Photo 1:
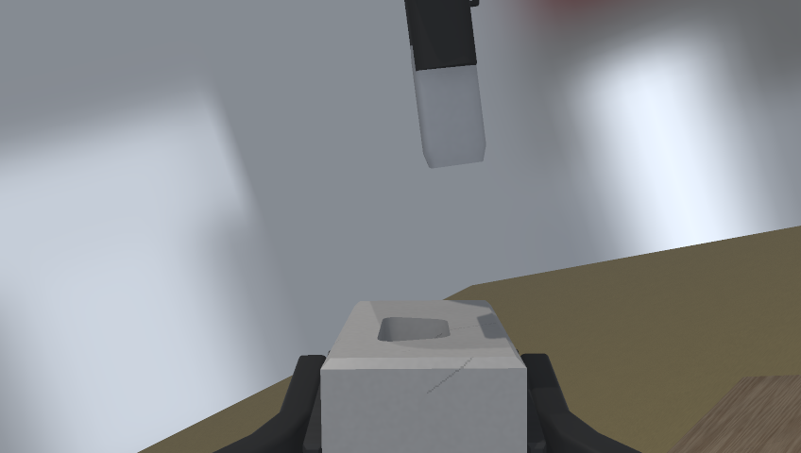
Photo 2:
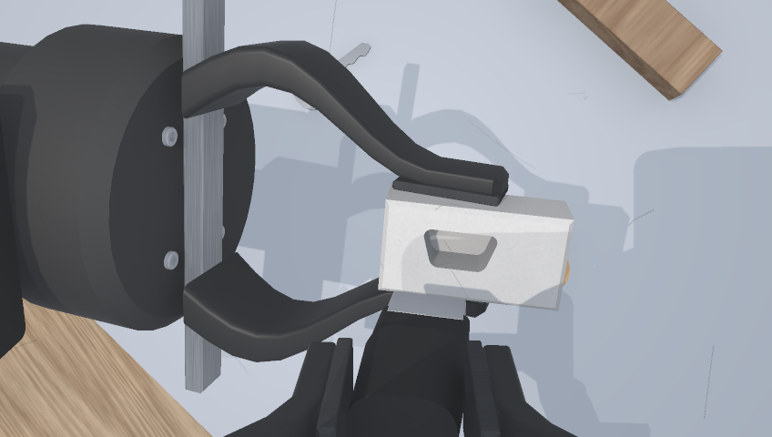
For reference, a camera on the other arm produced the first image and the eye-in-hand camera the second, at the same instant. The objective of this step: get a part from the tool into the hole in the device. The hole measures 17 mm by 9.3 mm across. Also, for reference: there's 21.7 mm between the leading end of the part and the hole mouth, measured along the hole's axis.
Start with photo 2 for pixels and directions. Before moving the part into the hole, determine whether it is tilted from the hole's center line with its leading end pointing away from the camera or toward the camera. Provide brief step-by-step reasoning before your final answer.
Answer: If it were straight, the part would be seen about 25° from end-on
It's seen about 19° from end-on
Its back end leans 25 - 19 = 6° toward the camera, so its leading end points away from the camera
Answer: away
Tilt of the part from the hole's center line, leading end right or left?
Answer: right
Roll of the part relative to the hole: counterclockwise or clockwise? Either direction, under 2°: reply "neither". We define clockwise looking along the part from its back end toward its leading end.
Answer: neither
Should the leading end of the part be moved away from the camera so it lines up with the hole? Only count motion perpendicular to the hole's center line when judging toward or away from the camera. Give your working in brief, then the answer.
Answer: Photo 2: leading end at (428, 309), hole at (459, 251)
Photo 1: leading end at (455, 164), hole at (414, 328)
Let g be the gap along the axis, d the offset away from photo 2's camera, and s the offset to the right in photo 2
s ≈ -5.8 mm
In photo 2 it looks 12.2 mm out along the axis: 0.35 g + 0.94 d + 0.05 s = 12.2
In photo 1 it looks 20.2 mm out along the axis: 0.98 g + 0.01 d + 0.19 s = 20.2
Solving: g = 21.7 mm, d = 5.2 mm
Answer: no
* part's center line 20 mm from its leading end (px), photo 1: (434, 2)
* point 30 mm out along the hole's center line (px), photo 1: (411, 103)
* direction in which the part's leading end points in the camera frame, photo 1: [0.13, 0.99, 0.09]
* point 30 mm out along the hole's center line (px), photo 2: (457, 305)
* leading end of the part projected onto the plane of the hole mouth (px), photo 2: (432, 270)
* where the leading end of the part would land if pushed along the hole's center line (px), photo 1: (456, 336)
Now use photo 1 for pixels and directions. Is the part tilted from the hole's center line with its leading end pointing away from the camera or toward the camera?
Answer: away
